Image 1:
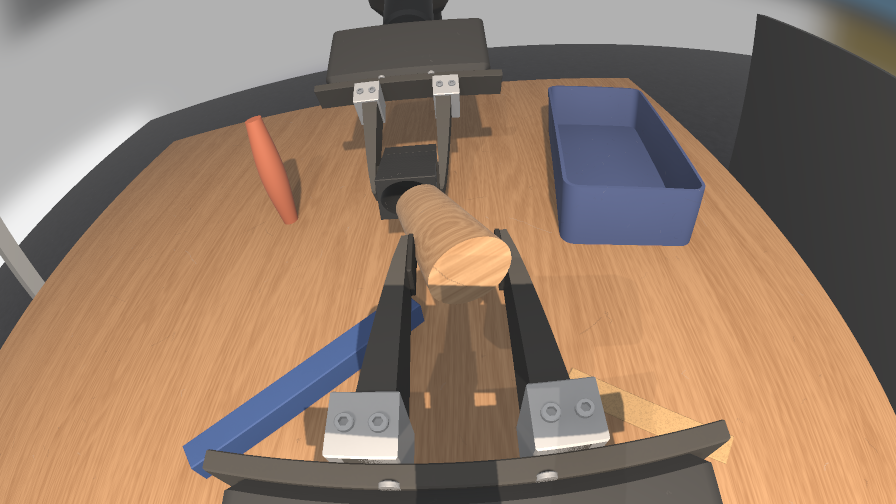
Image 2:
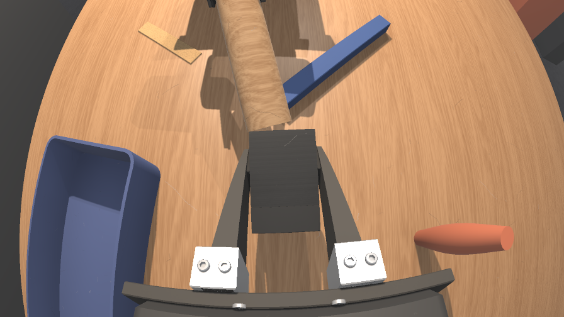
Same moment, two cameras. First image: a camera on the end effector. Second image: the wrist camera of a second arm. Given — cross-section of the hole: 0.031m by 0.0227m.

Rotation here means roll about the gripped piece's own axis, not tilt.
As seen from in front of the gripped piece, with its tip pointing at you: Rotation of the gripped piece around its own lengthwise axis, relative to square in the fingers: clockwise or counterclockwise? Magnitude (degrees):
23 deg clockwise
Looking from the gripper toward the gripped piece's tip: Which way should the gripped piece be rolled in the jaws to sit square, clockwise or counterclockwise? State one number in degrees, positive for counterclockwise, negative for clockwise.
-23
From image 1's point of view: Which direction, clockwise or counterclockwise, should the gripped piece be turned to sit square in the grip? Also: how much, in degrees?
23 deg clockwise
